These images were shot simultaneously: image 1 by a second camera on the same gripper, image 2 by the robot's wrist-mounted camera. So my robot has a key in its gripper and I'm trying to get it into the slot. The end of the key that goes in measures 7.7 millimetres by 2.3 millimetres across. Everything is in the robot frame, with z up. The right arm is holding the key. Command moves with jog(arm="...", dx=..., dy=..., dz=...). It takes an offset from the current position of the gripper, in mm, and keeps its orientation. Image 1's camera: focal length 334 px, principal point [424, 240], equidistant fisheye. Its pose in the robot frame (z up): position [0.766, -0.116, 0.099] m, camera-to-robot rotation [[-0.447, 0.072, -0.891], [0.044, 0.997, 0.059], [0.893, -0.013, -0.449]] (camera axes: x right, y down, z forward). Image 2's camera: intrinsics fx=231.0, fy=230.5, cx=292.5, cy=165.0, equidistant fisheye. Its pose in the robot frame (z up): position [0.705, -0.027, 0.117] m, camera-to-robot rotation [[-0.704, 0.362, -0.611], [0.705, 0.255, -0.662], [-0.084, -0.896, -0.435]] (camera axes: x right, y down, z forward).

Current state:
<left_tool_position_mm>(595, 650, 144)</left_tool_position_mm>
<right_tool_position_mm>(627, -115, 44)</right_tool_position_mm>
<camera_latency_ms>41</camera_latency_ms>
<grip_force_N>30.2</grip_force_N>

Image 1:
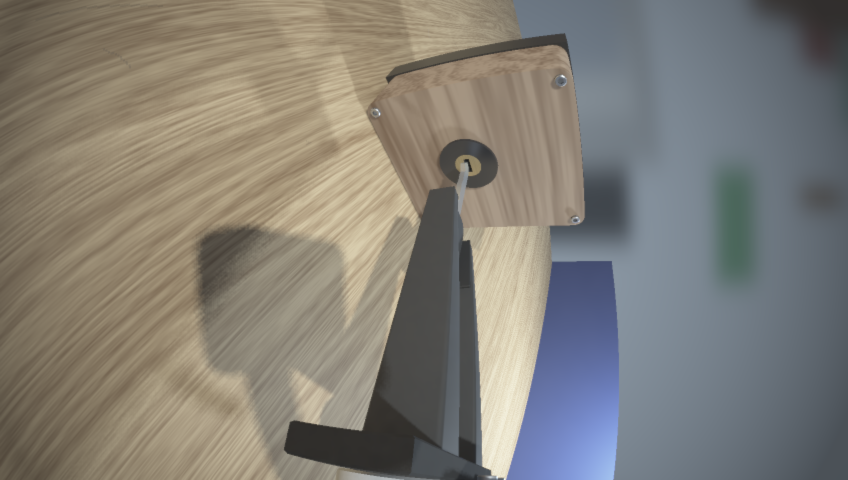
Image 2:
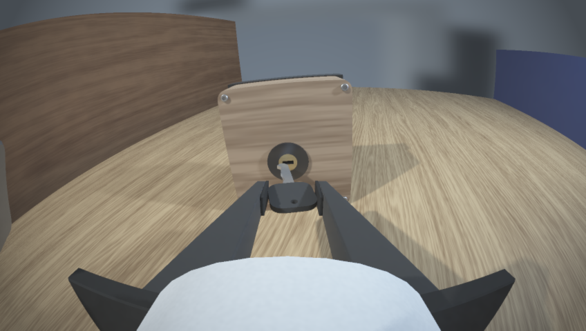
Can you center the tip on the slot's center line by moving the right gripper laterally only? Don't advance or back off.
jog(arm="right", dx=-3, dy=3, dz=-1)
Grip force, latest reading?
30.2 N
